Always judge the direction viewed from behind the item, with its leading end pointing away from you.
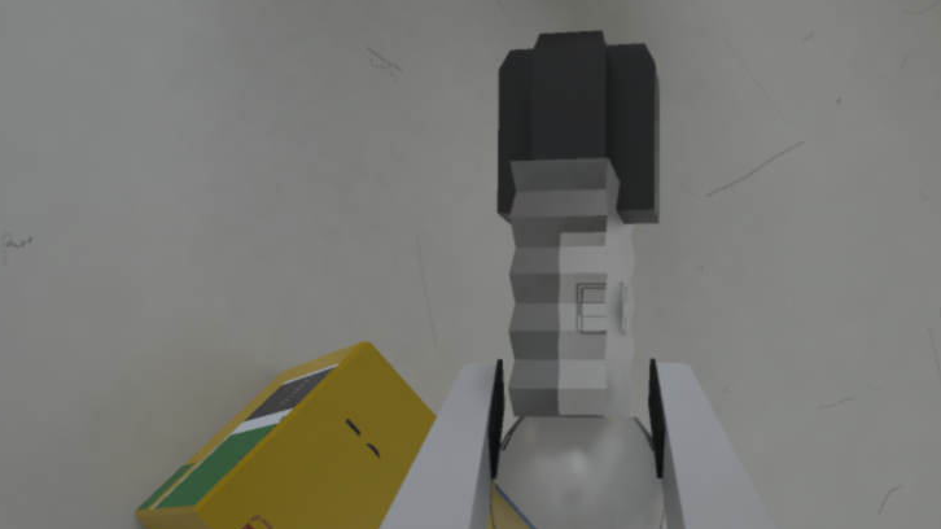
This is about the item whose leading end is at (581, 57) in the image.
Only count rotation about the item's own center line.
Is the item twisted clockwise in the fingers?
no
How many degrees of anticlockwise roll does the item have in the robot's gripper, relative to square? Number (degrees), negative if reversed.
+8.9
